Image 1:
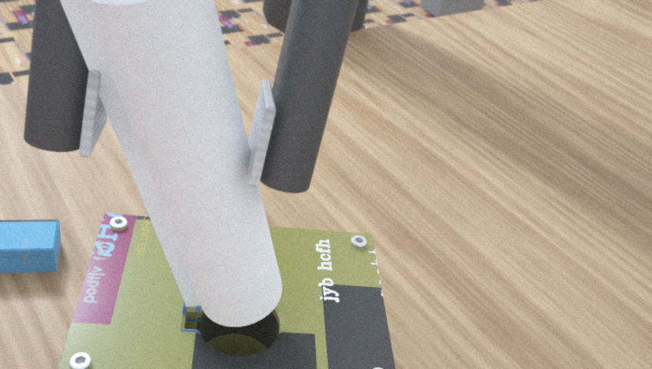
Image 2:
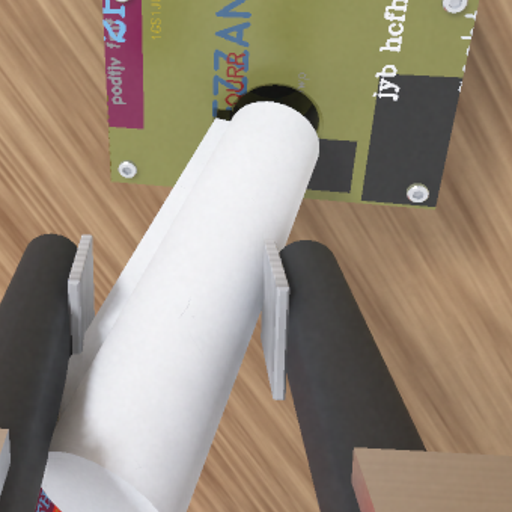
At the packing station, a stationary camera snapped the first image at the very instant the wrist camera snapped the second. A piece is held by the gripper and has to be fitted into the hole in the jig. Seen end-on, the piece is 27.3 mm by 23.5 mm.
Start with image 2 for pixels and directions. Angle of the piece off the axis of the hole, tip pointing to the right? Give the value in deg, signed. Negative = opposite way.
16
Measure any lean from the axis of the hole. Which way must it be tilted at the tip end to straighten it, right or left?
left
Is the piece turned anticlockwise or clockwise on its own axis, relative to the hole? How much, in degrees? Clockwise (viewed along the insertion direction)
0°
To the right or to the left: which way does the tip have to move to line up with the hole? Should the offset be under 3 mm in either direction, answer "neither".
neither
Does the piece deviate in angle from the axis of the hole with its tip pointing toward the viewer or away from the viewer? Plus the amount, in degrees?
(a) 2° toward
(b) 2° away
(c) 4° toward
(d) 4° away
c
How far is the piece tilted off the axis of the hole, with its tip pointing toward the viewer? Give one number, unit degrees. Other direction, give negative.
4
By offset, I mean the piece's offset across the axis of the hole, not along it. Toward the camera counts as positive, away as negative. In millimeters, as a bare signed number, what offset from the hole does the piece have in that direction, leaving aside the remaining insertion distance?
1.7
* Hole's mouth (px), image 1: [240, 320]
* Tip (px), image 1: [241, 291]
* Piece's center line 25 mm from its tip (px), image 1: [223, 233]
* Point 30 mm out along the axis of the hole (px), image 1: [249, 245]
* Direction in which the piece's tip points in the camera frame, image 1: [0.11, 0.72, 0.68]
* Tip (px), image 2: [273, 140]
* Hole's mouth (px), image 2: [274, 125]
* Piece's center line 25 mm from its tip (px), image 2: [244, 201]
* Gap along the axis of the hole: 10.5 mm
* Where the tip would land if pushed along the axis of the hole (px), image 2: [272, 120]
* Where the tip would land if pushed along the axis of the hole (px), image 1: [238, 316]
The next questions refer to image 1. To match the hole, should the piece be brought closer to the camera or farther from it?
Closer
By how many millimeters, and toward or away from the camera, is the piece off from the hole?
1.6 mm away from the camera.
